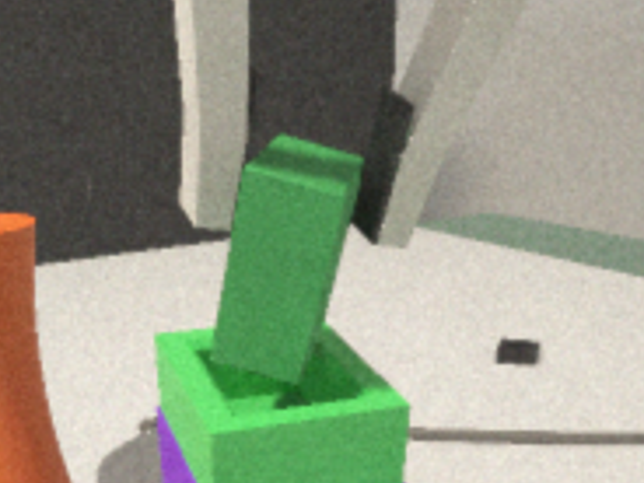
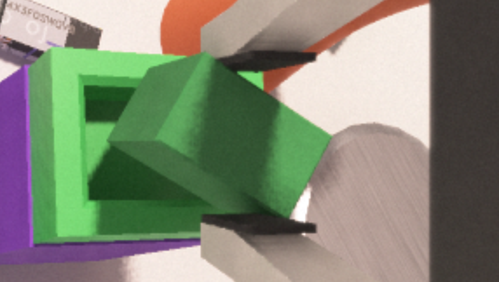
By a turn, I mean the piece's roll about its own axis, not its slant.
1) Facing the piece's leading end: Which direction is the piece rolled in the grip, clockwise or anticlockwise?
anticlockwise

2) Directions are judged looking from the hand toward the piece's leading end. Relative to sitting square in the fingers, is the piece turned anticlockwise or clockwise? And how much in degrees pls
31° clockwise
